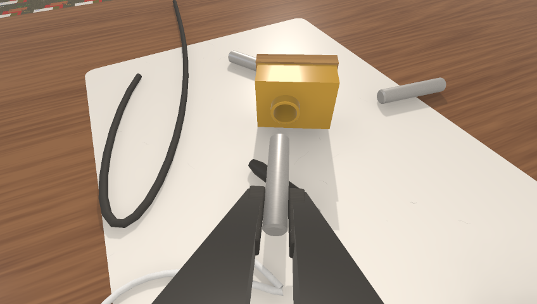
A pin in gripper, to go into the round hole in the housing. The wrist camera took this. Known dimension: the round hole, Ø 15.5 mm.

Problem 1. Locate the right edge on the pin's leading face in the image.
[287, 139]

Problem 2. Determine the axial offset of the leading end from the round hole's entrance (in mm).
21.0

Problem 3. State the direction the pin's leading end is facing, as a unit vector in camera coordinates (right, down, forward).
[0.07, -0.76, 0.65]

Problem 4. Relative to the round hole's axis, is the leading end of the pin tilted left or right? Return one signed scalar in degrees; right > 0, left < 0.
0

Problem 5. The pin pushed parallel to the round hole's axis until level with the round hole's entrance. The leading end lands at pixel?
[280, 115]

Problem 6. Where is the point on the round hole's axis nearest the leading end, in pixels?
[284, 136]

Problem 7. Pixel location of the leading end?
[279, 139]

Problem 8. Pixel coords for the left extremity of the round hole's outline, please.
[273, 113]

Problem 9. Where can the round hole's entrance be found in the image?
[285, 113]

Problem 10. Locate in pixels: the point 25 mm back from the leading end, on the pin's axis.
[277, 172]

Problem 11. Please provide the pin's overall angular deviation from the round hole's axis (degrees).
0
